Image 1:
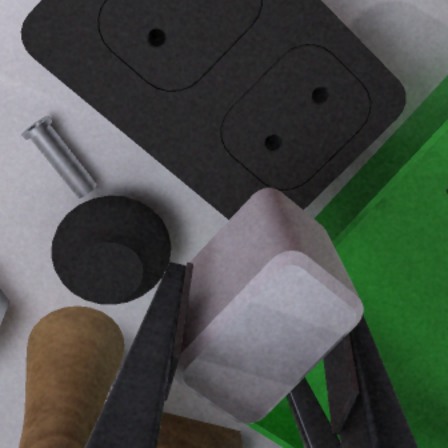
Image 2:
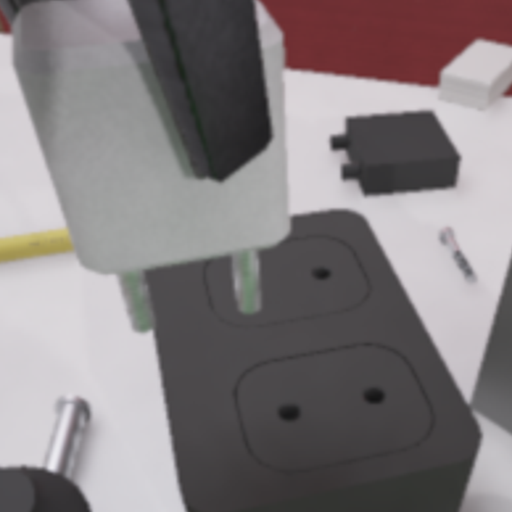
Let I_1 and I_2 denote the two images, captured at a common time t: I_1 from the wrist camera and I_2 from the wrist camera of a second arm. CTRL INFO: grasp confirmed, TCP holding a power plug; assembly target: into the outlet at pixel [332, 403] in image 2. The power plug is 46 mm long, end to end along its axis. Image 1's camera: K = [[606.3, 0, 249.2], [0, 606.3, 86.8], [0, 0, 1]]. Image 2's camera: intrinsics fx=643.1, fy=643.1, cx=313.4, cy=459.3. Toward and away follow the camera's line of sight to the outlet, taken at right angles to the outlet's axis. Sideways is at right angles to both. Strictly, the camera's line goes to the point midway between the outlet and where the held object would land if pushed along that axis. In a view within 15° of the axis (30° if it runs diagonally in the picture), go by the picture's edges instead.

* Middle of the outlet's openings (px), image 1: (296, 119)
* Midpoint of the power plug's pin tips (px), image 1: (242, 221)
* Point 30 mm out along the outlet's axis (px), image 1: (322, 159)
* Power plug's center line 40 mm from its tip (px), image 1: (265, 323)
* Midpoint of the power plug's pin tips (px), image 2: (197, 317)
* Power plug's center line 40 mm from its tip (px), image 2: (152, 70)
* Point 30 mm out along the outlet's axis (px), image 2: (335, 289)
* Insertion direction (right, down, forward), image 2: [0.00, 0.60, 0.80]
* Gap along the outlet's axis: 27.4 mm
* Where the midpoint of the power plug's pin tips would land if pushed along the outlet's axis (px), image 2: (217, 418)
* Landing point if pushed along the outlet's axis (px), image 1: (230, 176)

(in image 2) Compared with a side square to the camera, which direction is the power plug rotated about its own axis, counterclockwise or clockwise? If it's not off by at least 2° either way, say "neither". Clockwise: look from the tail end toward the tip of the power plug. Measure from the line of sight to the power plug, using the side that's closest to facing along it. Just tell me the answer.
Counterclockwise

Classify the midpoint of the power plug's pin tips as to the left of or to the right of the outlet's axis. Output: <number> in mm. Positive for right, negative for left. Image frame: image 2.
-24.8

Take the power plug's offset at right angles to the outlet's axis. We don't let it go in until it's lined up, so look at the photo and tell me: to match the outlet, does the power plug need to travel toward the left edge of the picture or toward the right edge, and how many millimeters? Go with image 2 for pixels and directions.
Toward the right edge, 24.8 mm

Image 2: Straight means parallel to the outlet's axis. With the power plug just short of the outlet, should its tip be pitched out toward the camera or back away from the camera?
Back away from the camera

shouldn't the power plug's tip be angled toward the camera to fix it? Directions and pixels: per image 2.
no

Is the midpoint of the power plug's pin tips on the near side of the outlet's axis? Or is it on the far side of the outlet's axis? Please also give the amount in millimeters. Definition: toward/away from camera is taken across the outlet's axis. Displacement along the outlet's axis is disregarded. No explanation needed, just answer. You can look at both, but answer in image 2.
Near side, 1.9 mm

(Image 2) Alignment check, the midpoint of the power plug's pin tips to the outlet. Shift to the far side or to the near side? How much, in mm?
Far side, 1.9 mm

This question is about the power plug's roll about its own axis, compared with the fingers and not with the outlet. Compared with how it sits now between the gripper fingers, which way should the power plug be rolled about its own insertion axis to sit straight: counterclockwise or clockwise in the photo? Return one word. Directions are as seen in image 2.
counterclockwise

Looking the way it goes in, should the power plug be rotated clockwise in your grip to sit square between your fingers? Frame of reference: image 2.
No
